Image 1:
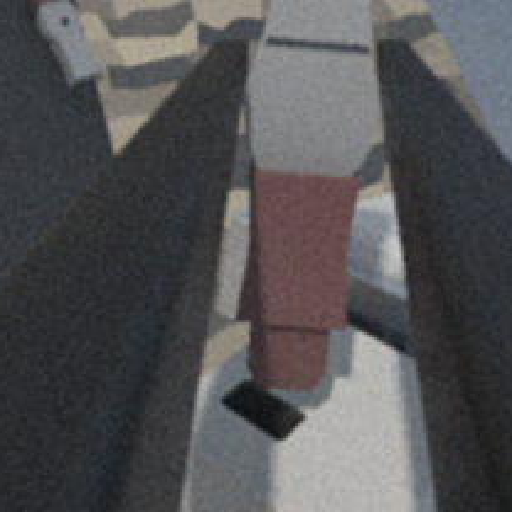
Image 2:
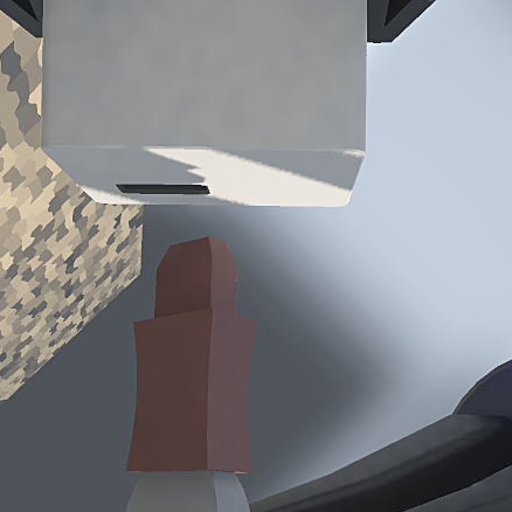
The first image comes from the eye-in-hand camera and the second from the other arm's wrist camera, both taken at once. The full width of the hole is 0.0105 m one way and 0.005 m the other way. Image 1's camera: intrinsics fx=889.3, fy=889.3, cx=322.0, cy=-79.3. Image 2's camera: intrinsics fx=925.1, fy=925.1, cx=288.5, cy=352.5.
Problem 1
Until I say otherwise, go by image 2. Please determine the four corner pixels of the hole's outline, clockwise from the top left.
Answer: [118, 184], [203, 185], [207, 193], [125, 192]
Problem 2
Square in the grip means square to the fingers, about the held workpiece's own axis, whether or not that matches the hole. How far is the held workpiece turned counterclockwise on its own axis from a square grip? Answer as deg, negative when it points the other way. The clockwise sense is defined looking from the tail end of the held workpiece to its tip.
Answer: 0.3
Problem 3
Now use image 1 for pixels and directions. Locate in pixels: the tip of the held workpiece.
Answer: [284, 382]
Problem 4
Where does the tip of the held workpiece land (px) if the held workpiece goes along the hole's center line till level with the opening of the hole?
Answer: [284, 427]
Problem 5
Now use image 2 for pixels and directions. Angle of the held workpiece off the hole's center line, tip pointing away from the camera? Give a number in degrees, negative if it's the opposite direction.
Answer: 8.5
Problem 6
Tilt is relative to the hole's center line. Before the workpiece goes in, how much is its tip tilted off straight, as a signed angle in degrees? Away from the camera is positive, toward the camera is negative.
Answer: +8.5°
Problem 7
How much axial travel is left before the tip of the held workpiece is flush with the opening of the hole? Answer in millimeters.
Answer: 6.8 mm
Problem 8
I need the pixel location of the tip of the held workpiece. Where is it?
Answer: [197, 244]
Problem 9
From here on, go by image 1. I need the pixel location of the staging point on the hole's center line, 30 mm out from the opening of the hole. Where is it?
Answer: [260, 205]
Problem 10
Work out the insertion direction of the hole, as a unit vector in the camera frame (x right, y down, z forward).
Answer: [-0.01, 0.97, 0.23]
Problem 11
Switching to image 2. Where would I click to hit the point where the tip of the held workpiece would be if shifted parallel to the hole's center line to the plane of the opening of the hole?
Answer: [198, 190]
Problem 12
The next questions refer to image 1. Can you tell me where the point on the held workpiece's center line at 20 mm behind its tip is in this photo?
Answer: [298, 233]
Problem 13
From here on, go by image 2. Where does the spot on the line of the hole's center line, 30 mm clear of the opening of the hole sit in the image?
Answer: [159, 428]
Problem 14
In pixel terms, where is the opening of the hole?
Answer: [163, 189]
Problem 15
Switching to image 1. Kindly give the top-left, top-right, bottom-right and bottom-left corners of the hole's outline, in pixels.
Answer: [221, 401], [247, 379], [305, 416], [280, 440]
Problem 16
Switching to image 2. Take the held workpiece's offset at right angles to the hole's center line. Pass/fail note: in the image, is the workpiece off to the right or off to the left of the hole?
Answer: Off to the right
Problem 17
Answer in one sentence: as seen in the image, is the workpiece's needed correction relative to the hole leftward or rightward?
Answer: Its needed correction is leftward.
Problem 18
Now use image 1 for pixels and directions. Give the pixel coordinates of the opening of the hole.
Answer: [262, 408]
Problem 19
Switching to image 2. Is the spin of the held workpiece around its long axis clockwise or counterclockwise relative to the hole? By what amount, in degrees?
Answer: 39.1° counterclockwise
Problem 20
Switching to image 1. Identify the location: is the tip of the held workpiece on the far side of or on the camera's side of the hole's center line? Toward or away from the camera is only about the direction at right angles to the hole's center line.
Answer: Camera's side
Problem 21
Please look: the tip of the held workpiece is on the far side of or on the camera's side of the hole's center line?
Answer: Camera's side
